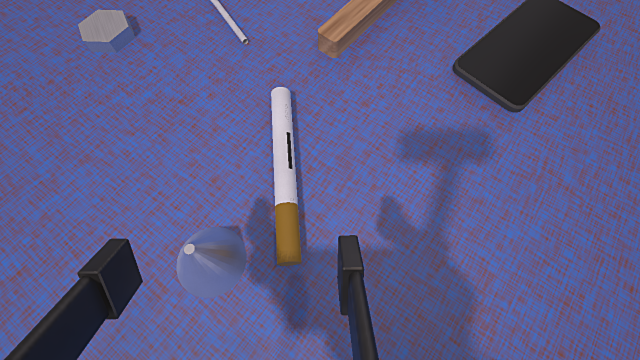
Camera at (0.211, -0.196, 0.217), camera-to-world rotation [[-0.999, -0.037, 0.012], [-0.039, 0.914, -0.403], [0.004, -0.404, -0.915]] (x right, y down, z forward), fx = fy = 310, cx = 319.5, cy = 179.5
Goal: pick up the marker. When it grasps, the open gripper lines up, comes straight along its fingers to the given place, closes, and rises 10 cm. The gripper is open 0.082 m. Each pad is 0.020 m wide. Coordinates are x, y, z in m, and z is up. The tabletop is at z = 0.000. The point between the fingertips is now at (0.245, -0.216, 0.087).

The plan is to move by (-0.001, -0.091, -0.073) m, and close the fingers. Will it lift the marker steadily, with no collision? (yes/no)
yes
